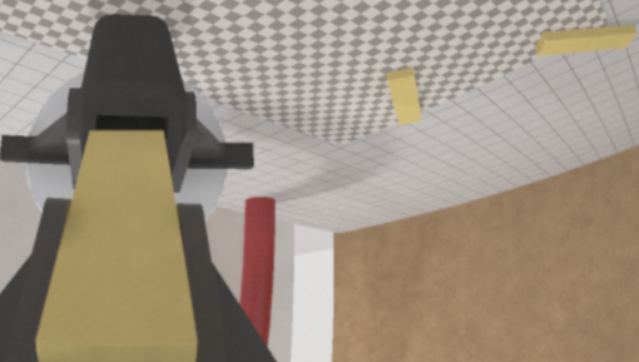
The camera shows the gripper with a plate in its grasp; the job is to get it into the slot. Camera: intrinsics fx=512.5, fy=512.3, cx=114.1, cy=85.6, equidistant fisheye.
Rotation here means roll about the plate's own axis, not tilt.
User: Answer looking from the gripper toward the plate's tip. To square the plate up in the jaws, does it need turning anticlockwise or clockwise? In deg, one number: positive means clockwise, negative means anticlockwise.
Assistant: 2
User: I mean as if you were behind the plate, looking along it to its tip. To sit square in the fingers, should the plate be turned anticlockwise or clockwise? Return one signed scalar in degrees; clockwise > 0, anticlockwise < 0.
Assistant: 2
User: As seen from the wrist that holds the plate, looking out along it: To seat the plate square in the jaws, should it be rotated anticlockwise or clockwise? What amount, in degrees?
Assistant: clockwise, 2°
